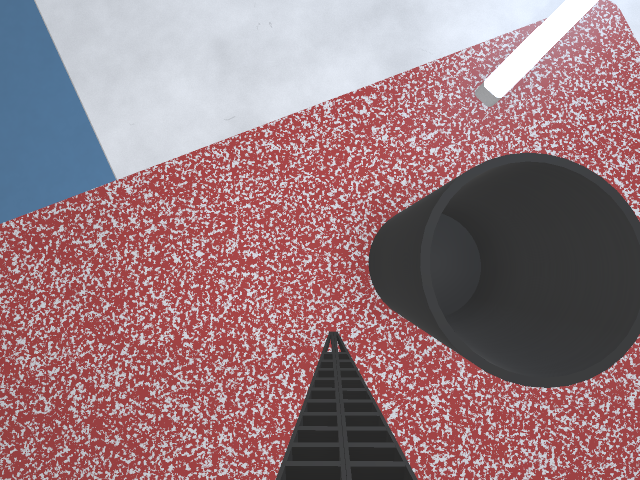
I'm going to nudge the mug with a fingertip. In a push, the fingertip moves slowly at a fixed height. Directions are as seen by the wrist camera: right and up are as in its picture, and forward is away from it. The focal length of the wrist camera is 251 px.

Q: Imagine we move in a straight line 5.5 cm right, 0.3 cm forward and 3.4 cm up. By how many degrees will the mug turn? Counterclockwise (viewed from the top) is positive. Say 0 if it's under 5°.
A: 0
